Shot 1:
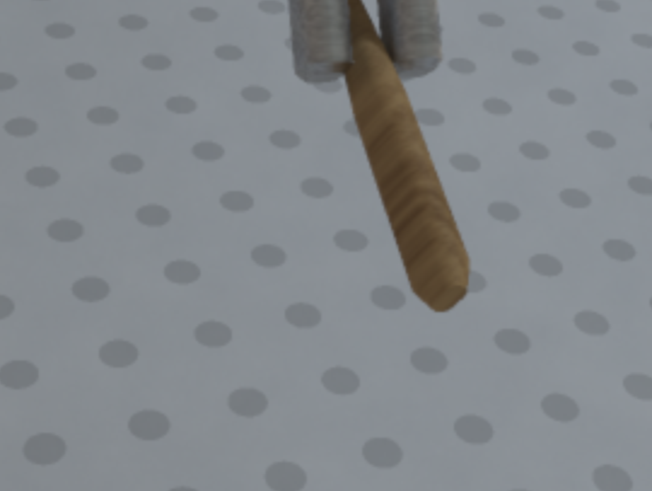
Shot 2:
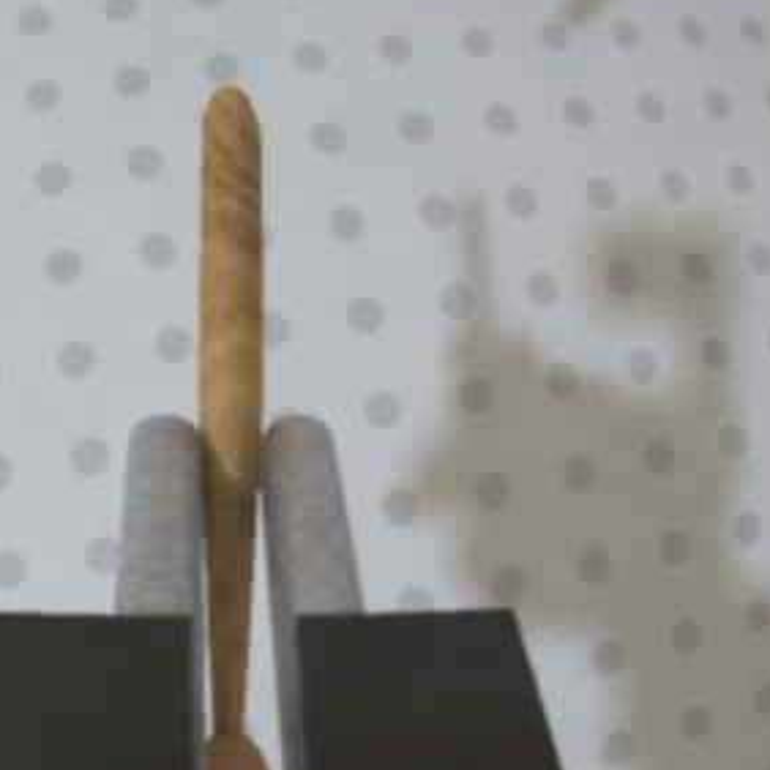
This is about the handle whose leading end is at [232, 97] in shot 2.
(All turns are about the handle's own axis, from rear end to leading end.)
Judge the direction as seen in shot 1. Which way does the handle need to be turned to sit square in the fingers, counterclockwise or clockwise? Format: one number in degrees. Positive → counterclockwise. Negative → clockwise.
31

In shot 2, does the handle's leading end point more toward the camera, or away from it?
away

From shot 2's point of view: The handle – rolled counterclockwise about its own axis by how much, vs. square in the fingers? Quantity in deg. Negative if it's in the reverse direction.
31

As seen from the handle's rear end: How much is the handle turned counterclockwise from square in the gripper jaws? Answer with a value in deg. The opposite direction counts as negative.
31
